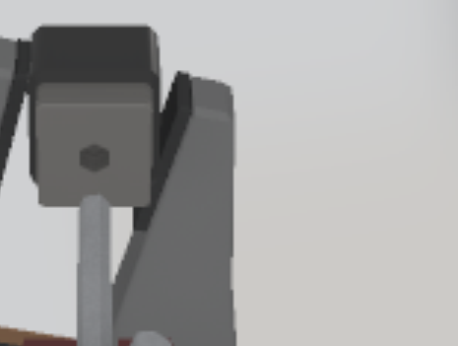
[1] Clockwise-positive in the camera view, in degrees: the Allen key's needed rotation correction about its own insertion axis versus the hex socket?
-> -21°

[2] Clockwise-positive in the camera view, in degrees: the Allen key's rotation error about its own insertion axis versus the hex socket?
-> 21°

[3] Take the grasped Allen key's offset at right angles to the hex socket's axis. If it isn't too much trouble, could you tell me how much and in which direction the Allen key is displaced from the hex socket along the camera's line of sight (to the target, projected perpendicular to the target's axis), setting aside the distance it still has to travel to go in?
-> 2.4 mm away from the camera

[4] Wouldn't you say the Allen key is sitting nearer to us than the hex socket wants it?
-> No

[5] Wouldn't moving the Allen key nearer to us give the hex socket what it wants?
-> Yes
